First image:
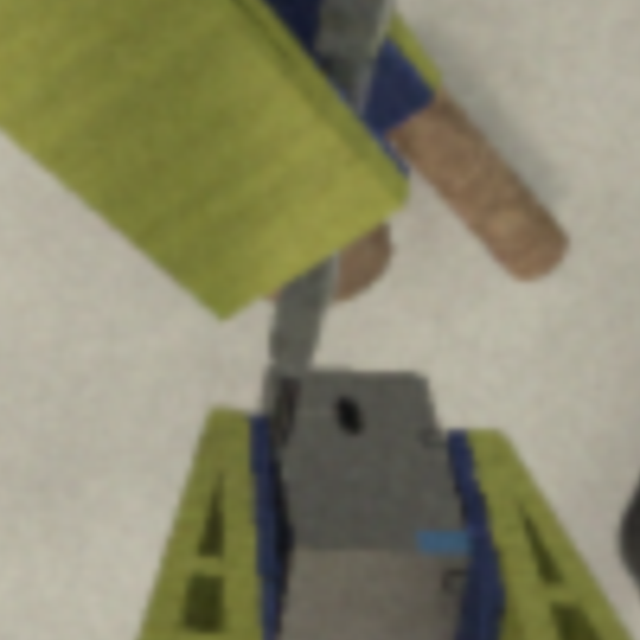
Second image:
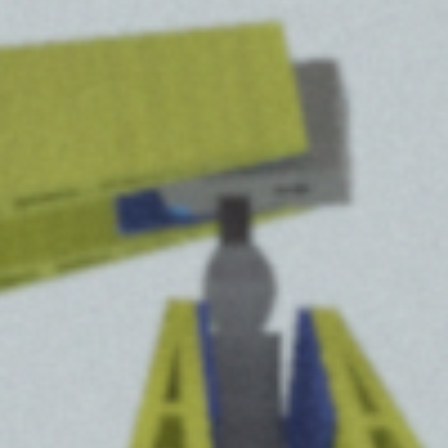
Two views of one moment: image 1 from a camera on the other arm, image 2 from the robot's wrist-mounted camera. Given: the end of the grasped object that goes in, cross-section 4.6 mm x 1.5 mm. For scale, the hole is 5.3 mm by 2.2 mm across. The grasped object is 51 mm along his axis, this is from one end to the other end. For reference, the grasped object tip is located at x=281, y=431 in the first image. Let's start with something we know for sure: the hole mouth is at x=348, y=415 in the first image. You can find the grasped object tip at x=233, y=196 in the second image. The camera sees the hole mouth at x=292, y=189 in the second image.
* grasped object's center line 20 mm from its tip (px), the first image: x=320, y=219
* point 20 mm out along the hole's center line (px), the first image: x=381, y=215
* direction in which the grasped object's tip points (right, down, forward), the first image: [-0.13, 0.88, 0.46]
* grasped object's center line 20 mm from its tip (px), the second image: x=241, y=347
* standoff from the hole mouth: 2.9 mm
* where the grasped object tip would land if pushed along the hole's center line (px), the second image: x=233, y=175
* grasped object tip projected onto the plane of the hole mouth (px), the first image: x=276, y=460
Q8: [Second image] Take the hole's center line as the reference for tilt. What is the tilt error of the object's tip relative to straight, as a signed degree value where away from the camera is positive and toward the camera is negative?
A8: -2°
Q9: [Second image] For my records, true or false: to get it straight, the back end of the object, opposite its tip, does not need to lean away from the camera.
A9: True
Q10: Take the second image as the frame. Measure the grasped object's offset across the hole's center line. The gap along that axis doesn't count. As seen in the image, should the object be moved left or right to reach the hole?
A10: Right
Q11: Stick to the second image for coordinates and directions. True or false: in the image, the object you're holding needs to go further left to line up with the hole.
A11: False
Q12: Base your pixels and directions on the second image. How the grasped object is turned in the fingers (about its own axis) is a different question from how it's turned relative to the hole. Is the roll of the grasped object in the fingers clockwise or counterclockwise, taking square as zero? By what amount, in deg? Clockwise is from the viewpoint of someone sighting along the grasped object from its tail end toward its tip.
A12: Unclear from this view: somewhere between 8 degrees clockwise and 22 degrees counterclockwise. I'd look again from closer, or from another side.
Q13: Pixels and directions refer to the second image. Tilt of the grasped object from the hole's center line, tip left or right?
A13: left
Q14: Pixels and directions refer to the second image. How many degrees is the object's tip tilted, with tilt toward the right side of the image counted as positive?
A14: -2°
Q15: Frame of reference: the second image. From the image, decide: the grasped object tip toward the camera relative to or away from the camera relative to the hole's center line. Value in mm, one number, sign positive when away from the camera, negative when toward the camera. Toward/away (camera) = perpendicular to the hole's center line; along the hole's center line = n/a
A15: -5.8
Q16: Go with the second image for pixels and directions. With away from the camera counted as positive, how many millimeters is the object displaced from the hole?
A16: -5.8 mm
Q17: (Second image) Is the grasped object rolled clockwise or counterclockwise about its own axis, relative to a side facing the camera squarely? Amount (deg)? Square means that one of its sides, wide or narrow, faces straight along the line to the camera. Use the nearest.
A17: Unclear from this view: somewhere between 16 degrees clockwise and 43 degrees counterclockwise. A closer look or another angle would help.
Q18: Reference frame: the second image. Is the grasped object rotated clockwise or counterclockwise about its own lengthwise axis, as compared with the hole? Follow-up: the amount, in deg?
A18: Unclear from this view: probably between 38 degrees clockwise and 7 degrees clockwise. A closer look or another angle would help.
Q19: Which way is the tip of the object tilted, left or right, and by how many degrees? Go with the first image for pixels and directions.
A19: Left, 2 degrees
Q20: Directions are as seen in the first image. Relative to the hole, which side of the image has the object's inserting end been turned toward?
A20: Left
